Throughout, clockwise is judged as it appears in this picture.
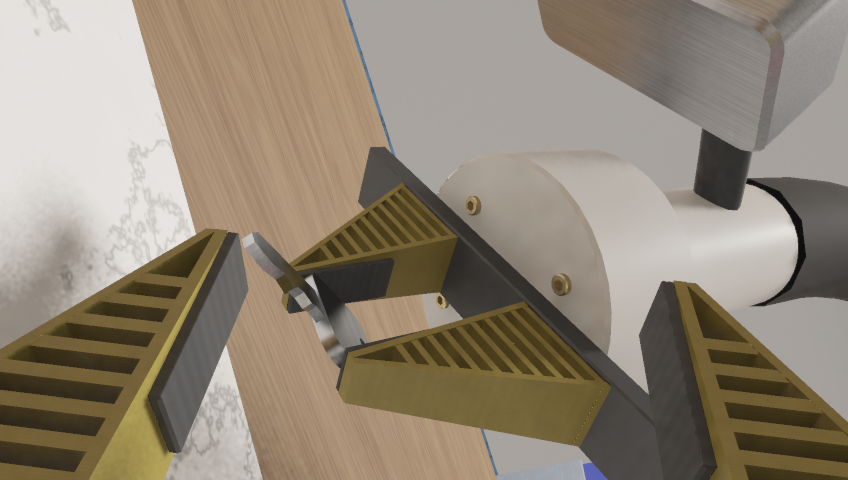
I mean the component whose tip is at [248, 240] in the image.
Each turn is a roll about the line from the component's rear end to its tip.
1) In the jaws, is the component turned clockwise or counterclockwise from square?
Clockwise
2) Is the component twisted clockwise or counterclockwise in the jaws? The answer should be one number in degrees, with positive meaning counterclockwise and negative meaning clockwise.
-10
